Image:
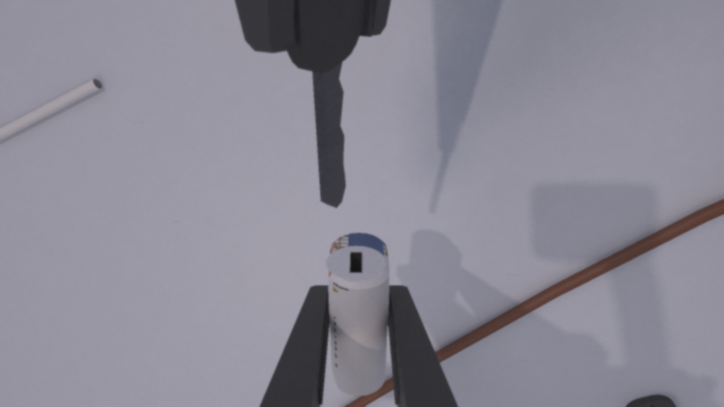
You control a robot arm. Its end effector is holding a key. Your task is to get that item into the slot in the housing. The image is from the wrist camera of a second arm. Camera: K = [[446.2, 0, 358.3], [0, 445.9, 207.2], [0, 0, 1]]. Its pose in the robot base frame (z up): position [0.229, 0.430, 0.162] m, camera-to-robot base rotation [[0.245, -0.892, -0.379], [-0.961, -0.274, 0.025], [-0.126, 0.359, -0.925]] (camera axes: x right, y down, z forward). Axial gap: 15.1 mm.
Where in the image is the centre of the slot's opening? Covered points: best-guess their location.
(356, 262)

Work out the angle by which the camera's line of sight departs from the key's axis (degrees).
51°

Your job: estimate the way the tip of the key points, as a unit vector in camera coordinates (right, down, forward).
[0.00, 0.77, 0.64]

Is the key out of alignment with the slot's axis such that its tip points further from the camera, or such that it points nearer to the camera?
Further

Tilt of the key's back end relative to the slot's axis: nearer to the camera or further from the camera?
Nearer

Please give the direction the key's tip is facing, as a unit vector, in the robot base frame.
[-0.93, -0.19, -0.31]

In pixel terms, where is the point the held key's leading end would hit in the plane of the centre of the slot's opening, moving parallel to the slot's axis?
(336, 262)

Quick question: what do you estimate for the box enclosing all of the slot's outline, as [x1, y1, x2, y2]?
[349, 252, 362, 272]

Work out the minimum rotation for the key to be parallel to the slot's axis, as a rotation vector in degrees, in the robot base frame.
[-3, 12, 2]

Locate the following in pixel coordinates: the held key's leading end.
(335, 203)

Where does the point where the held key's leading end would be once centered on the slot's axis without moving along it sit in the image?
(355, 203)

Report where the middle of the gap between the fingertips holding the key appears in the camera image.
(326, 41)

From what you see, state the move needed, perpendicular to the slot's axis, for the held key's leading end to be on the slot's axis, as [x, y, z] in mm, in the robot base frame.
[1.1, -4.3, -0.8]

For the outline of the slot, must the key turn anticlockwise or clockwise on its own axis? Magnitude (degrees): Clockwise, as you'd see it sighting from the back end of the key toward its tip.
Anticlockwise, 27°
